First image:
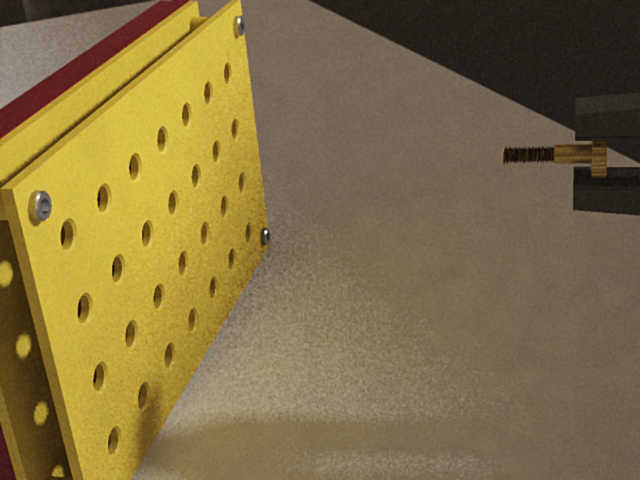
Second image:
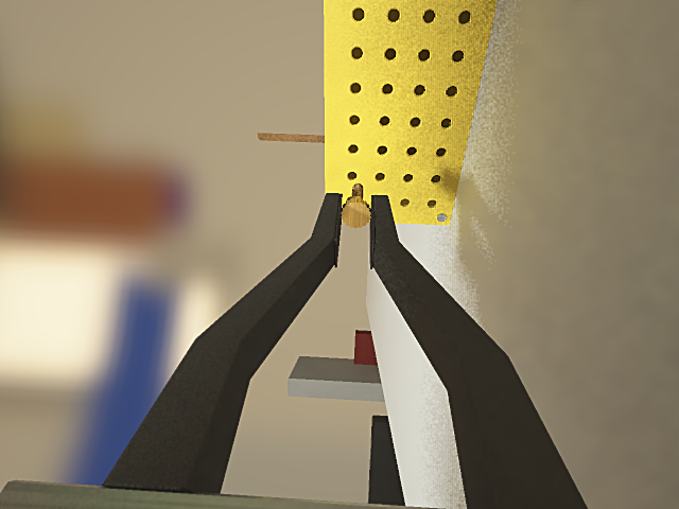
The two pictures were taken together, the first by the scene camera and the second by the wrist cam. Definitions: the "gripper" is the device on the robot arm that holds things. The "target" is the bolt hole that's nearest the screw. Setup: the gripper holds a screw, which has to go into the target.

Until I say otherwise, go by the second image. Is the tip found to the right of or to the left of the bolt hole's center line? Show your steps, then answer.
Tip at (358, 187), bolt hole at (354, 120)
Gap along the axis ≈ 72.2 mm
Pushed straight in, it lands at (361, 119)
Its miss has a component of 6.4 px to the right
Scale that way ≈ 2.01 px/mm
Offset = 6.4 / 2.01 = 3.2 mm
Answer: Right
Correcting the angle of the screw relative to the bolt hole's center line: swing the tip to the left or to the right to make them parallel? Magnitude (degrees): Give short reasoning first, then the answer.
Tip at (358, 187)
10 mm back along its center line: (357, 200)
If it were straight, that would be at (357, 201)
The difference has a component of 0.4 px to the left
At about 2.98 px/mm, that's 0.4 / 2.98 = 0.1 mm
Its rear end leans asin(0.1 / 10) = 1° that way, so its tip points to the right
Answer: Left, 1°
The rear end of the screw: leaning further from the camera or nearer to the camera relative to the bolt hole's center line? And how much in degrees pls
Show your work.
Tip at (358, 187)
10 mm back along its center line: (357, 200)
If it were straight, that would be at (357, 201)
The difference has a component of 0.9 px nearer to the camera
At about 2.62 px/mm, that's 0.9 / 2.62 = 0.3 mm
Its rear end leans asin(0.3 / 10) = 2° that way, so its tip points further from the camera
Answer: Nearer, 2°
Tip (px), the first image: (502, 155)
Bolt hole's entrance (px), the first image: (162, 140)
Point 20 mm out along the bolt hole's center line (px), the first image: (251, 140)
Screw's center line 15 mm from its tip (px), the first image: (580, 153)
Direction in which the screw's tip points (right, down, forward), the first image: [-0.98, 0.00, 0.22]
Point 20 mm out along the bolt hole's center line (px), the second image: (353, 135)
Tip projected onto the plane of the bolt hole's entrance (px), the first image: (166, 153)
